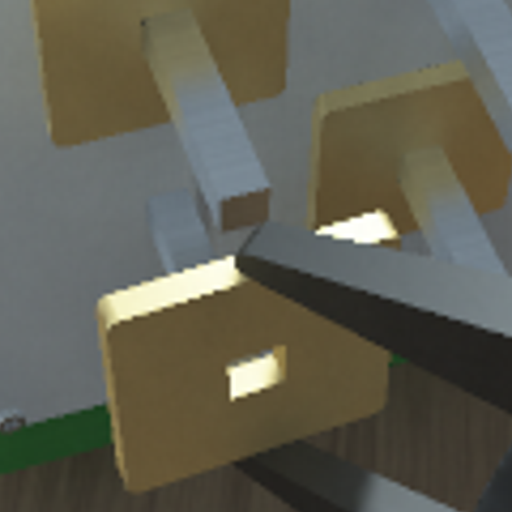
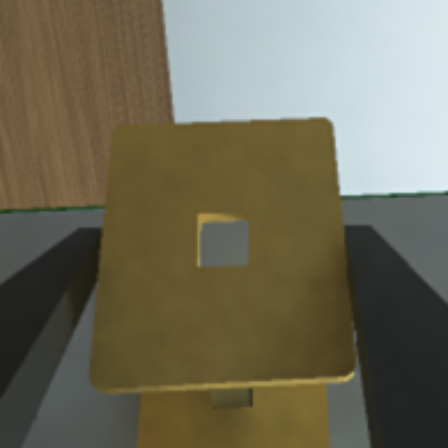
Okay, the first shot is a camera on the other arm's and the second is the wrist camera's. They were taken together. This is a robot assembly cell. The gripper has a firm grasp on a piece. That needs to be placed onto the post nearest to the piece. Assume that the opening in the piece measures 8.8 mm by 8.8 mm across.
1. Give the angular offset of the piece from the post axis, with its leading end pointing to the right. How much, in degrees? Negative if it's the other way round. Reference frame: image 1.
-3

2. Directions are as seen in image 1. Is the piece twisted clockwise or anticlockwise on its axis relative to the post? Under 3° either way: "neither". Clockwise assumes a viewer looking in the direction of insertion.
neither

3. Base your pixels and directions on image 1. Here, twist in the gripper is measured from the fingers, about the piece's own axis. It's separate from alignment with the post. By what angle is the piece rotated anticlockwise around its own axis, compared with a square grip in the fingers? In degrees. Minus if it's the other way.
3

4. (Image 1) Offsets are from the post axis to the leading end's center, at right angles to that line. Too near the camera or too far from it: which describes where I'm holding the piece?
Too near the camera.

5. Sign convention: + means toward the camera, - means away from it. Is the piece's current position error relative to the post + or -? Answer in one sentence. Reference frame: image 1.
The error is +.
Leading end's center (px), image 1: (245, 346)
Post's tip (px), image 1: (244, 210)
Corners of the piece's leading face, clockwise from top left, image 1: (93, 298), (387, 207), (372, 386), (118, 471)
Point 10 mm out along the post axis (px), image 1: (265, 259)
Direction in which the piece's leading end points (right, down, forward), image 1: [-0.38, -0.79, 0.48]
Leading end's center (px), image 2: (224, 247)
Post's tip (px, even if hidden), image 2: (221, 340)
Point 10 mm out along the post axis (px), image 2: (217, 326)
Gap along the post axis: 26.1 mm
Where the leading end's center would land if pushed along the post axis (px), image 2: (233, 290)
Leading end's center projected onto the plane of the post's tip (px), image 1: (190, 214)
